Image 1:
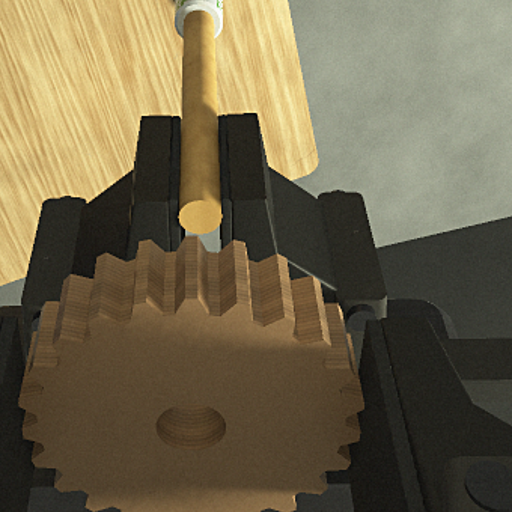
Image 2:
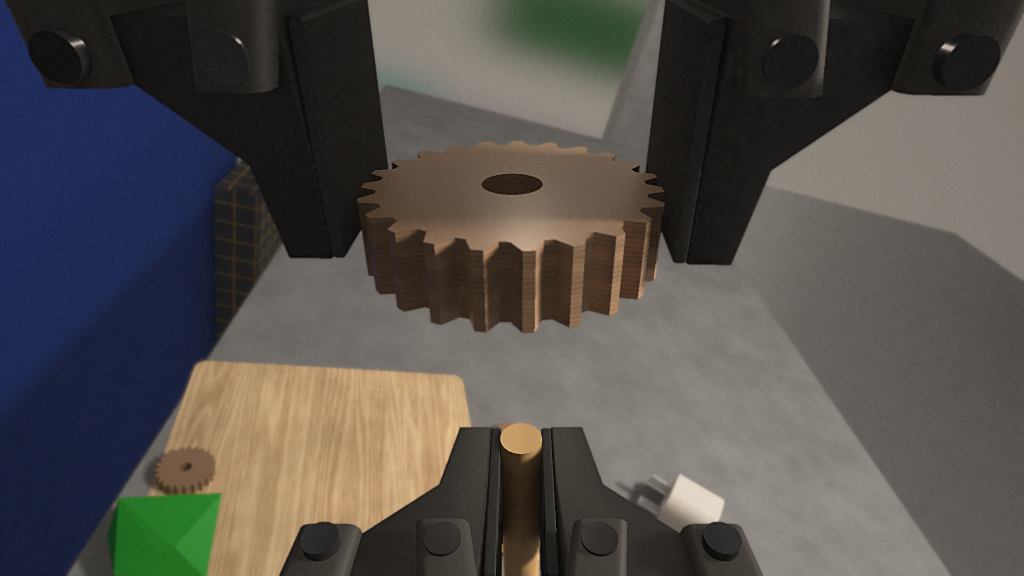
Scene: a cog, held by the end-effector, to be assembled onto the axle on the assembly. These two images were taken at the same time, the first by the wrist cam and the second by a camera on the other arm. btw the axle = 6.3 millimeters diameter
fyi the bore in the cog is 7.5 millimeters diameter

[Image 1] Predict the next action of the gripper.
Shift the cog 1 mm right and 3 mm to the far side. Then push it straight on.
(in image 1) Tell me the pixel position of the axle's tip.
(200, 217)
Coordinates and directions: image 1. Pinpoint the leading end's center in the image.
(191, 360)
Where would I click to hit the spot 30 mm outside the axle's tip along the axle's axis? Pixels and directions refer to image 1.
(201, 380)
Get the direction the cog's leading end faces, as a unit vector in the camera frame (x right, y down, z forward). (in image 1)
[0.01, -0.52, 0.85]
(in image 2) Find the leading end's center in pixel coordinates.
(512, 253)
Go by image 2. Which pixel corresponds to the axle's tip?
(521, 438)
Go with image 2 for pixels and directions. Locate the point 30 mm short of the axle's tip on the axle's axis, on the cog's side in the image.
(521, 266)
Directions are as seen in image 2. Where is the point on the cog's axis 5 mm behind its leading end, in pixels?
(512, 217)
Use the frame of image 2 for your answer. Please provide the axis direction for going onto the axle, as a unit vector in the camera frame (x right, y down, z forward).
[0.00, 0.85, 0.52]
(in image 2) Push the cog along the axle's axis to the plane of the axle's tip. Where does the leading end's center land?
(514, 421)
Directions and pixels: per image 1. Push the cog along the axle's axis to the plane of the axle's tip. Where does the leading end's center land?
(191, 199)
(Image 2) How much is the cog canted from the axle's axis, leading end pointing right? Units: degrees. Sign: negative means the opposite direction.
-0.1
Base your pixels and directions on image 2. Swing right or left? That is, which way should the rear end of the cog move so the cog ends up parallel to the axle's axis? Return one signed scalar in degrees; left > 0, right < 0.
0.1
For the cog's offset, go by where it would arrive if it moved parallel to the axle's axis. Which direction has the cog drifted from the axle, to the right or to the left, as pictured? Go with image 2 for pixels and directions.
It has drifted to the left.
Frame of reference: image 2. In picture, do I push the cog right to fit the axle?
Yes
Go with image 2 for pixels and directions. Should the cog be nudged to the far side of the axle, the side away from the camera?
No
